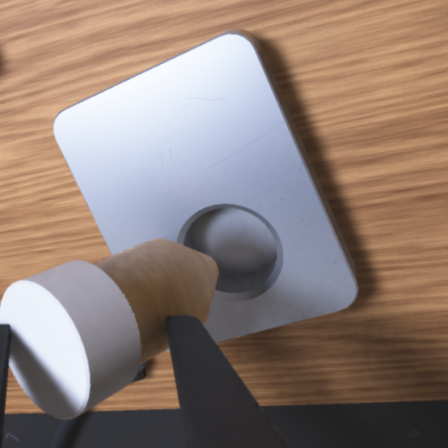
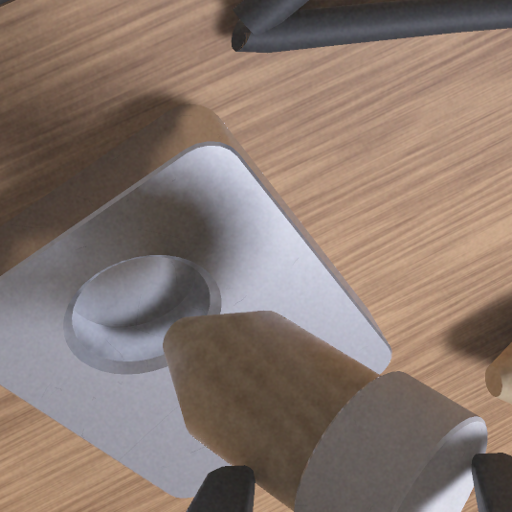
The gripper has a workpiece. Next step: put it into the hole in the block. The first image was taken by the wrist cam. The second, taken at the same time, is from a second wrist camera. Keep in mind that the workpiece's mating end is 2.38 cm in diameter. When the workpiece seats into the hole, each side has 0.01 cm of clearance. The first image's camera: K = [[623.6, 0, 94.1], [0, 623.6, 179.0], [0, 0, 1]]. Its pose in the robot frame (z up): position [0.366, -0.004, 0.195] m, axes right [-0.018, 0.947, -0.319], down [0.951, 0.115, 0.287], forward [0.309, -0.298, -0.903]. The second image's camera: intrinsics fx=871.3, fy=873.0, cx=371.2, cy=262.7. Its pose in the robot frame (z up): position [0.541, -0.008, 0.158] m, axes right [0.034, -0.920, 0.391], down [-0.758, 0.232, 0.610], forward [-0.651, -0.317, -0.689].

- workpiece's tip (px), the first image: [206, 268]
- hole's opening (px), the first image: [228, 253]
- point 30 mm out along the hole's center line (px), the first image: [210, 308]
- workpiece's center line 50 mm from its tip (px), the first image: [50, 345]
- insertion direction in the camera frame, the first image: [0.32, -0.29, 0.90]
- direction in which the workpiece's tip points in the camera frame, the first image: [0.73, -0.21, 0.65]
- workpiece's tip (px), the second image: [179, 336]
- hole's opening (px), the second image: [145, 317]
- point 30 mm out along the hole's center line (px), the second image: [187, 447]
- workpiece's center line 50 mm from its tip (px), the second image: [418, 495]
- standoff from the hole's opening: 8.0 mm
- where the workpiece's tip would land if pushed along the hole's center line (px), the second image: [168, 306]
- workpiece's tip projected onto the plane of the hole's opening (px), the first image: [211, 255]

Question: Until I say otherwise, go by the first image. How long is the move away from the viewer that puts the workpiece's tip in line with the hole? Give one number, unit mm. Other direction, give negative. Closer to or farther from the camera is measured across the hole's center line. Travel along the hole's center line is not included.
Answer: -2.2

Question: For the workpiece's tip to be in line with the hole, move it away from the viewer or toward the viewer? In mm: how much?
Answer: toward, 2.2 mm

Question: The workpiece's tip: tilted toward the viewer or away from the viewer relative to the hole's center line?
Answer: toward

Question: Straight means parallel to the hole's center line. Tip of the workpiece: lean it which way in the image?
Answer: Left

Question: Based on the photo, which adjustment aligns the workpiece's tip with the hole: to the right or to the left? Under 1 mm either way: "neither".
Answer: right

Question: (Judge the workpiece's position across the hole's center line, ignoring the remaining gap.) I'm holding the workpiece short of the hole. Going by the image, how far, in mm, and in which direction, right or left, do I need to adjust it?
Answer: 3.9 mm, right
